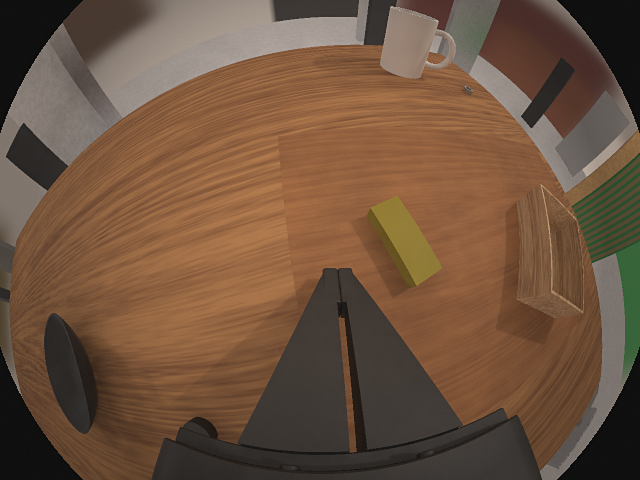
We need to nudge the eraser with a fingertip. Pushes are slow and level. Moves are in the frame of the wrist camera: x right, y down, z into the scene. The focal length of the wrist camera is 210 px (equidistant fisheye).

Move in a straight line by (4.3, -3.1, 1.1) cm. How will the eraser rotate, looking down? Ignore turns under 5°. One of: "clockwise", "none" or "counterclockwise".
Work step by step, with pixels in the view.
The push goes from (337, 276) to (398, 227).
In the view, it goes mostly right.
The center of mass is at (404, 240).
The push's line passes above the center of mass.
Pushing right, above the center of mass, turns it clockwise.
Answer: clockwise

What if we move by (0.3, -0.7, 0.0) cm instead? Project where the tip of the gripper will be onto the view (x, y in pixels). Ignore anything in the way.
(341, 264)

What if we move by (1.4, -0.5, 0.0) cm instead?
(359, 268)
